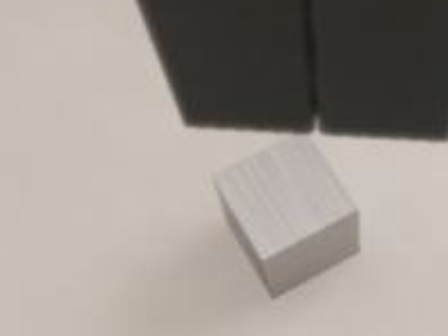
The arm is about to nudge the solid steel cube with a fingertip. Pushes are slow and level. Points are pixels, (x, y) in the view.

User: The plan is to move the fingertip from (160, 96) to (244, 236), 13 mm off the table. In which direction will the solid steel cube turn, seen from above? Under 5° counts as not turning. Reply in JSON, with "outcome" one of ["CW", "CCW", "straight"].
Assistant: {"outcome": "CCW"}
